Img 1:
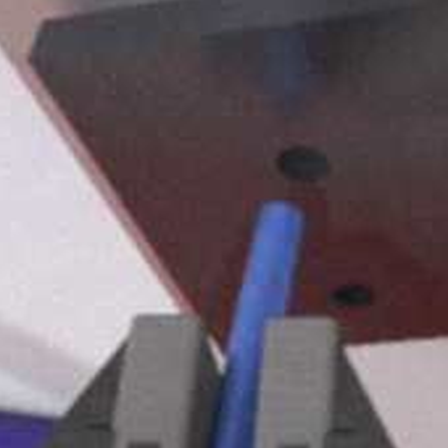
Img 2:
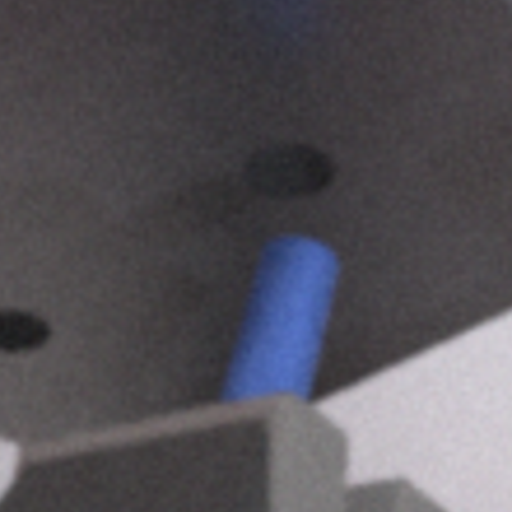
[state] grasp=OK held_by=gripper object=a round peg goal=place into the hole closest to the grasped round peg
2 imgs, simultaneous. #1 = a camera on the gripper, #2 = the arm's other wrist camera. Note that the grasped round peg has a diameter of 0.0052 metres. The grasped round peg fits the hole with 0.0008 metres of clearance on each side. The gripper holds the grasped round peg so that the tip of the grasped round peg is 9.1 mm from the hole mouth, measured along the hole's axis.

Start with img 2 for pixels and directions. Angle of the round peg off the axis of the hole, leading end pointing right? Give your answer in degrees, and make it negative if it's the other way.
13

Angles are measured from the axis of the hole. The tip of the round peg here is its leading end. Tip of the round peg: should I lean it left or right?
Left.

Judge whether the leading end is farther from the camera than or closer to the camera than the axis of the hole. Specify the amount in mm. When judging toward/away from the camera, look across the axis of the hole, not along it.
closer, 2 mm

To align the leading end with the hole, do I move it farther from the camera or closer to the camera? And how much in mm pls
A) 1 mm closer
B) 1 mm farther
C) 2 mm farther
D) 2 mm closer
C
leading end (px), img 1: (282, 213)
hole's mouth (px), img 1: (302, 164)
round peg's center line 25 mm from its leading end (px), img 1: (234, 430)
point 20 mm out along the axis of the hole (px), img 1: (290, 302)
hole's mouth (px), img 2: (288, 172)
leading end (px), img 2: (300, 260)
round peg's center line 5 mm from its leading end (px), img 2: (284, 322)
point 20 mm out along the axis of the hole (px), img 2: (293, 421)
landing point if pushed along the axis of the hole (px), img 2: (297, 152)
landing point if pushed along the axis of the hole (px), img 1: (288, 155)
